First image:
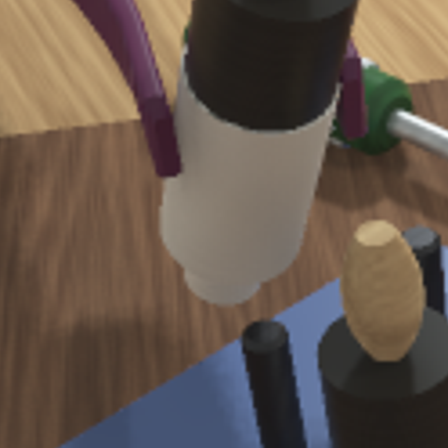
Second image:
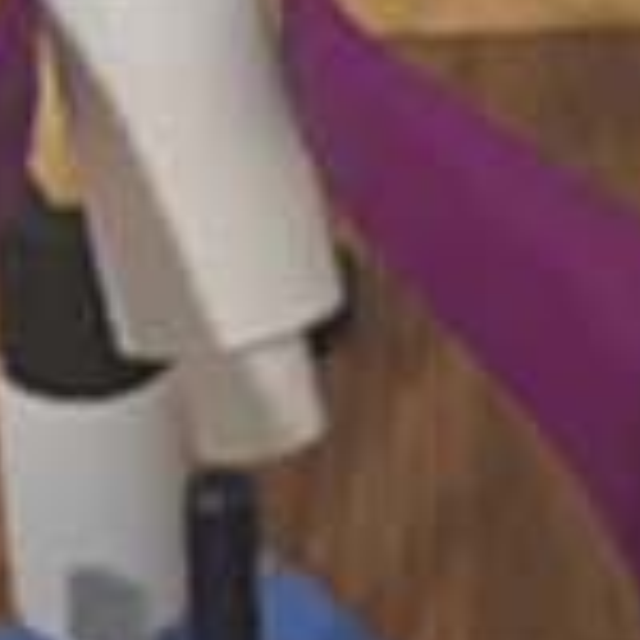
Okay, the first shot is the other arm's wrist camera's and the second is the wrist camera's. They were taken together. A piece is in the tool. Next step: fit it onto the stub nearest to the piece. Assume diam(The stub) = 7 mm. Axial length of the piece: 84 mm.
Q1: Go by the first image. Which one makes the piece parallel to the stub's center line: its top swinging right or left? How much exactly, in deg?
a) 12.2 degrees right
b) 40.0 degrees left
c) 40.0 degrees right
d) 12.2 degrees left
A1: d

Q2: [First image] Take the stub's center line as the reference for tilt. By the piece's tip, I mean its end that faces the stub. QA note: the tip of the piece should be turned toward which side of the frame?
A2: Right

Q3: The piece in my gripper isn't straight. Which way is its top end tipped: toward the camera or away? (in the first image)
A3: Toward the camera.

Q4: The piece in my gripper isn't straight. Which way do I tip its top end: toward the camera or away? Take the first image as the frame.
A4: Away from the camera.

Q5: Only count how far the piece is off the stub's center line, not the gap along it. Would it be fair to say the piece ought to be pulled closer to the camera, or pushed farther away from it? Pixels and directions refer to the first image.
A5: pulled

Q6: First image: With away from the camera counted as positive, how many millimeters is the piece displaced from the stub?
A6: 4.9 mm

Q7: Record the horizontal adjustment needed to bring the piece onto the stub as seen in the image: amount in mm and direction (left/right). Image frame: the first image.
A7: 4.1 mm right

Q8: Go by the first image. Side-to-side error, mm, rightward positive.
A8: -4.1 mm
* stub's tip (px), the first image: [263, 331]
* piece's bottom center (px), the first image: [223, 273]
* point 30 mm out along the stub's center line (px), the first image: [233, 168]
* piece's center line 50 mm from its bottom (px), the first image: [267, 44]
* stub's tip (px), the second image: [219, 481]
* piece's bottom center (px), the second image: [262, 441]
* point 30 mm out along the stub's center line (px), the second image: [209, 201]
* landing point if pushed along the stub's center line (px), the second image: [263, 512]
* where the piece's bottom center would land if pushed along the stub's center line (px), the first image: [231, 314]

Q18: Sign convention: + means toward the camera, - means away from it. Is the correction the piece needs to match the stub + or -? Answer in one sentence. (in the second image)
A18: The correction is -.

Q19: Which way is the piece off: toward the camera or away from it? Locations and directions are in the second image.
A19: Toward the camera, 5.1 mm.
